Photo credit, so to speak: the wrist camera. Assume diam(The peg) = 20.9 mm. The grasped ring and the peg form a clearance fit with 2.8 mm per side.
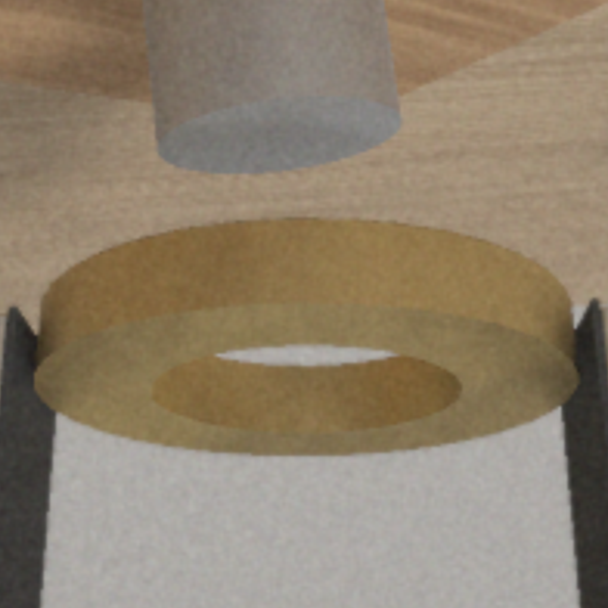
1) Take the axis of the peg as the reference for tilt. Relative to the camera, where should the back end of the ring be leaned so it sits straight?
Away from the camera

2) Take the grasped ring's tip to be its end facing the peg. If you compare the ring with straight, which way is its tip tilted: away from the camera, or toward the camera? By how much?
Away from the camera, 10 degrees

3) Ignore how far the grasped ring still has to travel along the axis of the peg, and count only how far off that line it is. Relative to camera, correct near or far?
Near

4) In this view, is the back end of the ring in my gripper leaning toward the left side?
Yes

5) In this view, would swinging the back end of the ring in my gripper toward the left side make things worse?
Yes
